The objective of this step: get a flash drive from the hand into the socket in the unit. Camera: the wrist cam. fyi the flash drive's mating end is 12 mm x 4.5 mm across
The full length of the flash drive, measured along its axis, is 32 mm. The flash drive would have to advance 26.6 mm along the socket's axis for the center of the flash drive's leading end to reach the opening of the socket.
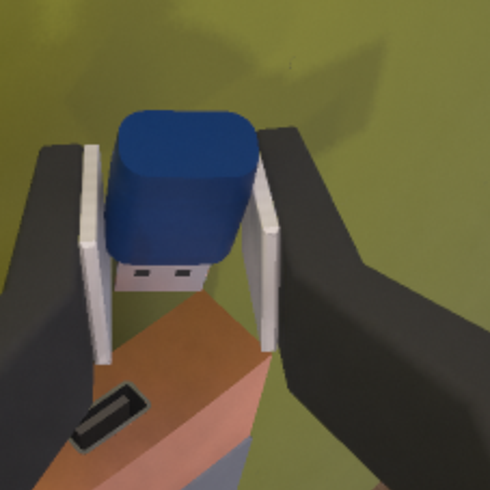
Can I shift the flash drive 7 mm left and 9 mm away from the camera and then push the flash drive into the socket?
Not yet. That move goes the wrong way. Swing the flash drive's tail end 5° left and 5° away from the camera, pivoting on its leading end. Turn it 37° counterclockwise, as seen from its tail end. Shift the flash drive 7 mm left and 9 mm towards the camera. Then guide it straight in.
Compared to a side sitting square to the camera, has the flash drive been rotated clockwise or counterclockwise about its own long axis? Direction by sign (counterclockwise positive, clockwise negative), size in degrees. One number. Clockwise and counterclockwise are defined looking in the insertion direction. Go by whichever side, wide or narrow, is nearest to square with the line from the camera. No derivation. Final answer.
15
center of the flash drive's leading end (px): x=156, y=277
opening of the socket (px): x=105, y=417
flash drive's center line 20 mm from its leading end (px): x=175, y=201
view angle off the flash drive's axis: 28°
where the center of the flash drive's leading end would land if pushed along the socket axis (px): x=152, y=364
